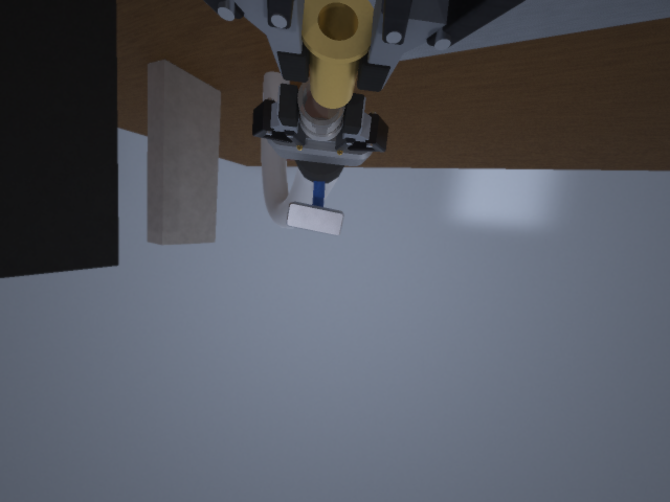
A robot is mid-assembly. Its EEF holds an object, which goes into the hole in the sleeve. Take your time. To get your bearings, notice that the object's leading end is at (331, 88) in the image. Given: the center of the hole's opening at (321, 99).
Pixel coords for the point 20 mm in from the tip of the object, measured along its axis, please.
(335, 52)

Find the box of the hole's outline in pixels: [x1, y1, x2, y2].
[302, 78, 341, 120]

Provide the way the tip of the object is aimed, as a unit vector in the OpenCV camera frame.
[-0.08, 0.07, 0.99]

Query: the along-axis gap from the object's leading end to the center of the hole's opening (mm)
28

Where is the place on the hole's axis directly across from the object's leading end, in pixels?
(322, 75)

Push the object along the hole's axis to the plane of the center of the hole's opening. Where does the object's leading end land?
(329, 110)

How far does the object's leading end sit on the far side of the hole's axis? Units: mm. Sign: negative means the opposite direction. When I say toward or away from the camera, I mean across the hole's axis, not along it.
-5

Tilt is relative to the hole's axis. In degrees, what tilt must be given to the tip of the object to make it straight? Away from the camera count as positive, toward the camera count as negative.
+14°

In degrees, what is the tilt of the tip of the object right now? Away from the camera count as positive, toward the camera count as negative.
-14°
